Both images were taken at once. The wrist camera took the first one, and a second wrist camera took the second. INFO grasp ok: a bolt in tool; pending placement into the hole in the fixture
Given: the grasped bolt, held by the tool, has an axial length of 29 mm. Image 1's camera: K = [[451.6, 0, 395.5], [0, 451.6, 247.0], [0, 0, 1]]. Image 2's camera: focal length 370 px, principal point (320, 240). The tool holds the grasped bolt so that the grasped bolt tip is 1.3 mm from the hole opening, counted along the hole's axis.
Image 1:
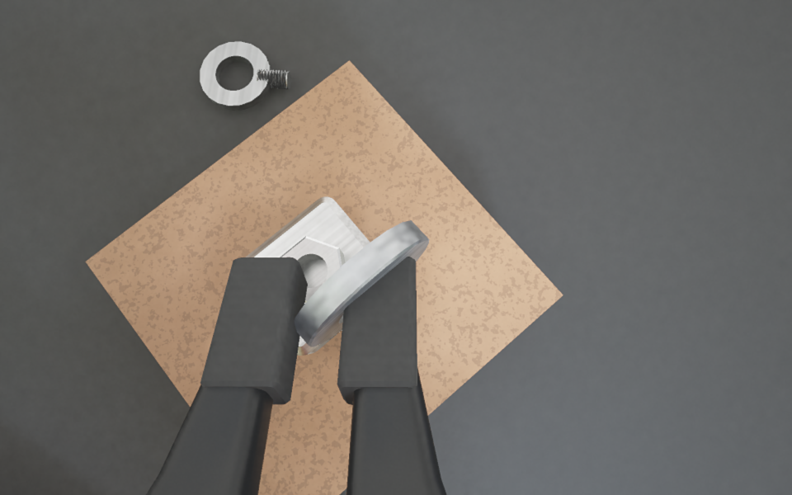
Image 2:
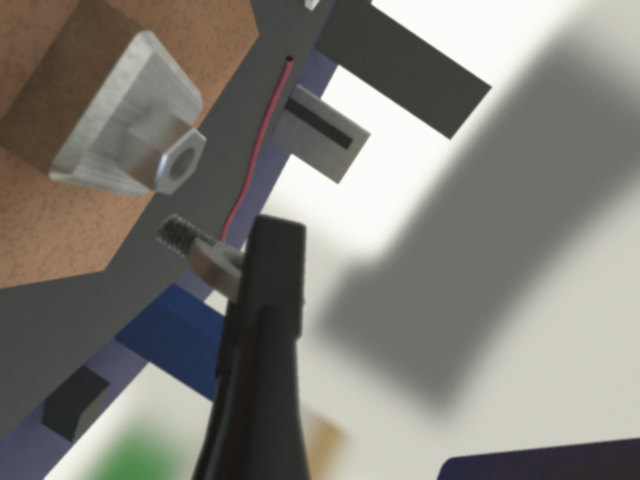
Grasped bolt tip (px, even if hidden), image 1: (374, 294)
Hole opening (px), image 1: (310, 270)
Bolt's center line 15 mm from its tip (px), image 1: (366, 286)
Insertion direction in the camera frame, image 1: [0.01, 0.18, 0.98]
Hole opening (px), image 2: (182, 164)
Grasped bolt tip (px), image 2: (165, 226)
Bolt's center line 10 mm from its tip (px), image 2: (212, 255)
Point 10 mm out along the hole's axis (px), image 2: (232, 197)
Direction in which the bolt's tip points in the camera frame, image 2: [-0.85, -0.53, -0.01]
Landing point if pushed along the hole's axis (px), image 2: (160, 223)
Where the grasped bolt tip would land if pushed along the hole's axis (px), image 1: (374, 295)
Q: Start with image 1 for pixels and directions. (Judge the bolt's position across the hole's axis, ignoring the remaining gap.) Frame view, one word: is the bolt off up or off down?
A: down
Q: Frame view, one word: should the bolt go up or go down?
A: up
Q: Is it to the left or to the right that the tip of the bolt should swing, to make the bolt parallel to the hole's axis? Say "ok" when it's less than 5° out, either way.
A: ok
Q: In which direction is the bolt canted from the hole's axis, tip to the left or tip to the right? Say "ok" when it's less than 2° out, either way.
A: ok
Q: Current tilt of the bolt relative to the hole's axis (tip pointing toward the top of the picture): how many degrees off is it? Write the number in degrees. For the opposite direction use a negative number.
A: 0
